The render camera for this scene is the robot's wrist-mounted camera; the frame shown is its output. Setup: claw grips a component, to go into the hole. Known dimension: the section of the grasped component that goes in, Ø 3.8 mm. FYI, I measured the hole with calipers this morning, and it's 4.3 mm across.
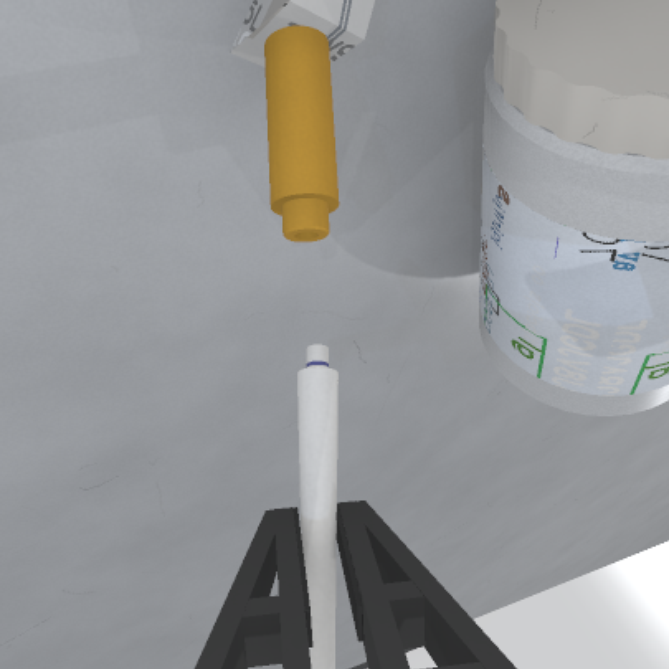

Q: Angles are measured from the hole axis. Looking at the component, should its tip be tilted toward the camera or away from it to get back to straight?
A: toward
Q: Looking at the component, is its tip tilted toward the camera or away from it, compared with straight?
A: away
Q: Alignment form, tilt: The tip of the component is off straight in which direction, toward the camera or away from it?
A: The tip is off straight by 13° away from the camera.
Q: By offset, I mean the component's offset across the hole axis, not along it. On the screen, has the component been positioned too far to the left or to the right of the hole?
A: It has been positioned too far to the right.
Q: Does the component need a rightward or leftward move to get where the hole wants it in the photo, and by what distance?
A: Leftward, 1 mm
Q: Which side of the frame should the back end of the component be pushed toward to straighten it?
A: Right
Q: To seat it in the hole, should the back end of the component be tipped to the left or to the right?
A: right
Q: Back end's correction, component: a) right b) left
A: a
